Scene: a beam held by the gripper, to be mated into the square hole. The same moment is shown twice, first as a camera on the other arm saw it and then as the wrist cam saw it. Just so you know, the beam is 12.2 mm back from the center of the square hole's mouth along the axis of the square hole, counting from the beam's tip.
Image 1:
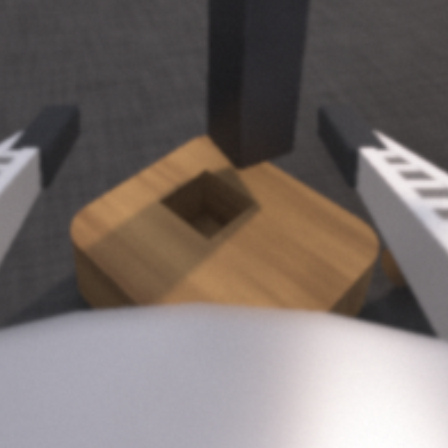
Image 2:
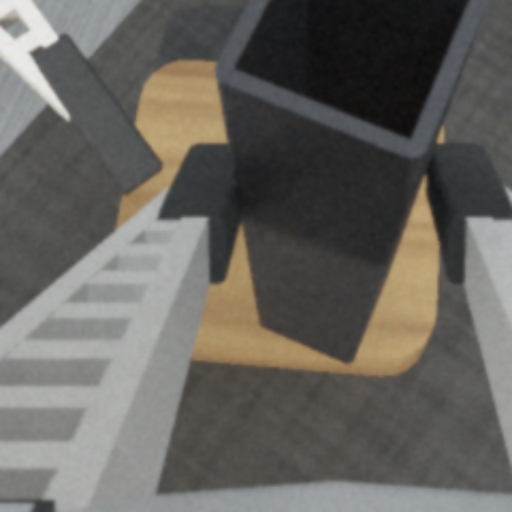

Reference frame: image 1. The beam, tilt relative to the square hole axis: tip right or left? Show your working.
Tip at (249, 142)
30 mm back along its center line: (254, 56)
If it were straight, that would be at (257, 58)
The difference has a component of 3.1 px left
At about 3.62 px/mm, that's 3.1 / 3.62 = 0.9 mm
Its back end leans asin(0.9 / 30) = 2° that way, so its tip points right
So: Right

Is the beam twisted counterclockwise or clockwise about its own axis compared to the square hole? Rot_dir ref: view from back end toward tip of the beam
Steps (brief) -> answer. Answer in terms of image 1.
Across its tip, its midline runs from (220, 152) to (276, 133)
Matched to the square hole, that would run from (227, 157) to (269, 128)
So it's rolled about 18° clockwise
So: Clockwise

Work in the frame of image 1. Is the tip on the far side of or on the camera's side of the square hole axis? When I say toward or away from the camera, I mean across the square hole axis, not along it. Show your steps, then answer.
Image 1: tip at (249, 142), square hole at (207, 202)
Image 2: tip at (324, 297), square hole at (330, 226)
Let g be the gap along the axis, d the offset away from image 1's camera, and s the offset to the right in image 1
s ≈ 11.2 mm
In image 1 it looks 18.4 mm out along the axis: 0.7 g + 0.71 d - 0.03 s = 18.4
In image 2 it looks -13.9 mm out along the axis: 0.29 g - 0.8 d - 0.52 s = -13.9
Solving: g = 12.1 mm, d = 14.5 mm
So: Far side

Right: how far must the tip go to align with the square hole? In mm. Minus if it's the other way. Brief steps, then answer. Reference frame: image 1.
Tip at (249, 142), square hole at (207, 202)
Gap along the axis ≈ 12.2 mm
Pushed straight in, it lands at (246, 172)
Its miss has a component of 36.5 px right
Scale that way ≈ 3.27 px/mm
Offset = 36.5 / 3.27 = 11.2 mm
So: -11.2

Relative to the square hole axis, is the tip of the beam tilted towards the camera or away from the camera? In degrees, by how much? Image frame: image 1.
Towards, 2 degrees

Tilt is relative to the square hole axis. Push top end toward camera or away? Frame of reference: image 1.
toward

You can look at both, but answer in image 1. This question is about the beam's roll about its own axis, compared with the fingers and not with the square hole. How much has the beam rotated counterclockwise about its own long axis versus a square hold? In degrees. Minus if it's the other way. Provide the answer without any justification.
-23
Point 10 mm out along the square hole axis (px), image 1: (208, 177)
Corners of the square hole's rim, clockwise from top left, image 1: (158, 201), (206, 168), (255, 202), (208, 240)
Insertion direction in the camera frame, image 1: [-0.03, 0.84, 0.54]
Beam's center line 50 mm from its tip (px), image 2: (333, 224)
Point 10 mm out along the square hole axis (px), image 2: (330, 212)
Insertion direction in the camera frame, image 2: [0.00, 0.42, 0.91]
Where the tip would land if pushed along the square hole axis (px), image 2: (324, 311)
